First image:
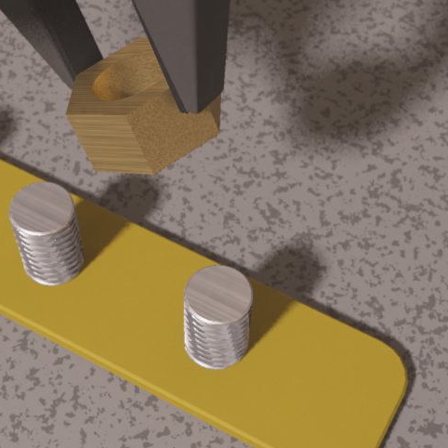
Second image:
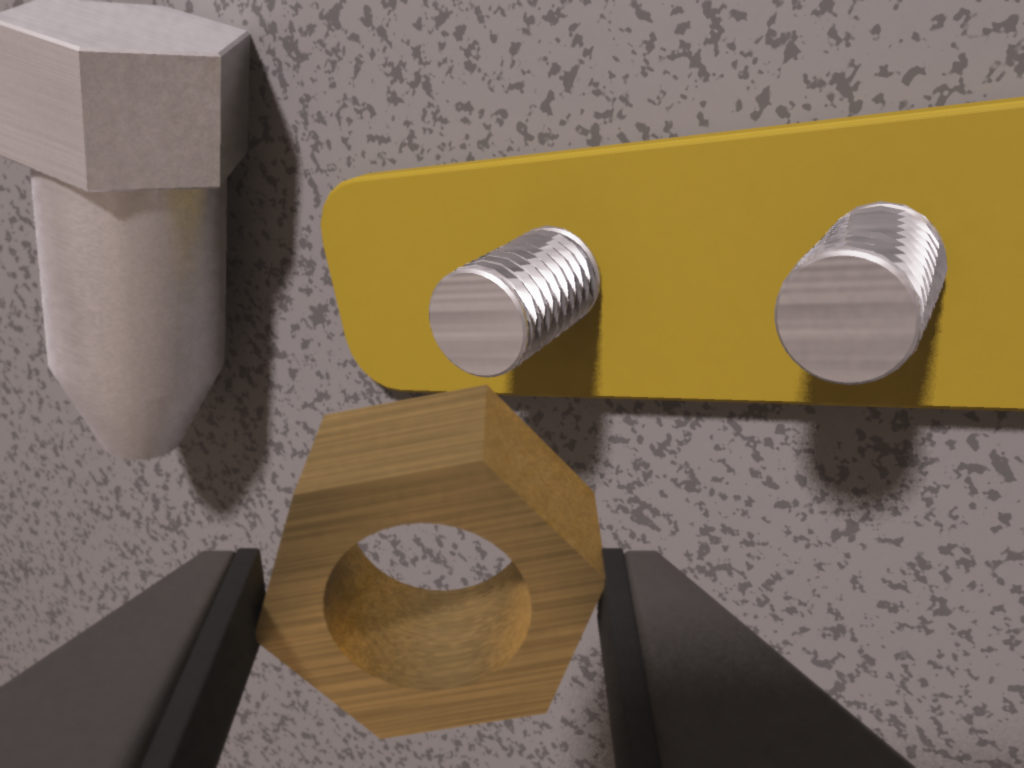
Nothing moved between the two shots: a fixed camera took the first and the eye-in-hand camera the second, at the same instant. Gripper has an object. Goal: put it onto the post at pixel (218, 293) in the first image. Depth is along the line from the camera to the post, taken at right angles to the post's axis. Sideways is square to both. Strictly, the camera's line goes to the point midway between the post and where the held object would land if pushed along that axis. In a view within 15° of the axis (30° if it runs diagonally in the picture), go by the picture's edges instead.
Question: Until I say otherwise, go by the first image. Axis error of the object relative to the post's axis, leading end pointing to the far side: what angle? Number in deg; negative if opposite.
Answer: -20
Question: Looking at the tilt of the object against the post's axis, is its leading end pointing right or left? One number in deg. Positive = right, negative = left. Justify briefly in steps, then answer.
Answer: Leading end at [159, 132]
10 mm back along its center line: [139, 90]
If it were straight, that would be at [158, 98]
The difference has a component of 18.9 px left
At about 5.3 px/mm, that's 18.9 / 5.3 = 3.6 mm
Its rear end leans asin(3.6 / 10) = 21° that way, so its leading end points right
Answer: 21
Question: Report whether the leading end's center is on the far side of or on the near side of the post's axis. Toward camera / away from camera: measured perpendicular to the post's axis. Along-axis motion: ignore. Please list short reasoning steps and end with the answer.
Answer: The first image: leading end at [159, 132], post at [218, 293]
The second image: leading end at [439, 517], post at [475, 325]
Let g be the gap along the axis, d the offset away from the first image's camera, and s the offset to the right in the first image
s ≈ -12.6 mm
In the first image it looks 30.7 mm out along the axis: 0.49 g + 0.87 d + 0.05 s = 30.7
In the second image it looks 12.4 mm out along the axis: 0.6 g - 0.05 d + 0.8 s = 12.4
Solving: g = 38.7 mm, d = 14.2 mm
Answer: far side
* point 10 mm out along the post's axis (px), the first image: [220, 270]
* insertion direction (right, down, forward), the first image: [0.01, 0.49, 0.87]
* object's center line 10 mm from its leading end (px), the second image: [430, 583]
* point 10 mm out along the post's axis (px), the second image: [434, 350]
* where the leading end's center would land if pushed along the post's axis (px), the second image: [604, 372]
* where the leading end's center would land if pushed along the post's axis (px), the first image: [163, 238]
